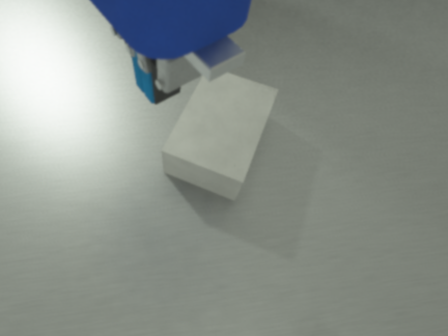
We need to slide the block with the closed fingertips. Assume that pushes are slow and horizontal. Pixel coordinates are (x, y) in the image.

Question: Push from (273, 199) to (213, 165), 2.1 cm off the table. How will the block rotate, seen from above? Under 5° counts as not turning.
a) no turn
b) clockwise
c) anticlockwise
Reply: b
